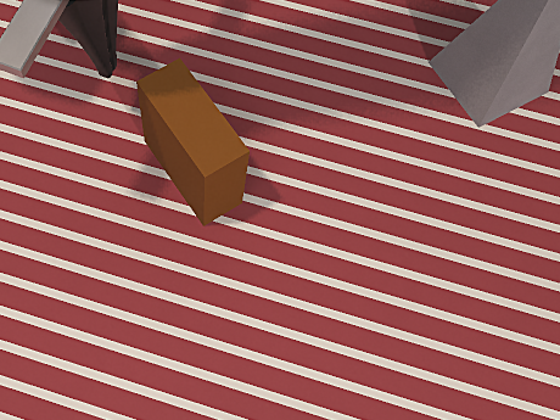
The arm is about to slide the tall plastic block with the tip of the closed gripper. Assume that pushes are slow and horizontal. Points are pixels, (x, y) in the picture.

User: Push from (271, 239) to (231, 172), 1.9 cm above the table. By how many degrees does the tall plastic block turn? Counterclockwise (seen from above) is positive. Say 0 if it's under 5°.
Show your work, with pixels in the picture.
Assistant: In the picture, it goes mostly up.
The center of mass is at (192, 145). Projected to the push's height, it's at (192, 156).
The push's line passes right of the center of mass.
Pushing up, right of the center of mass, turns it counterclockwise.
Answer: 14
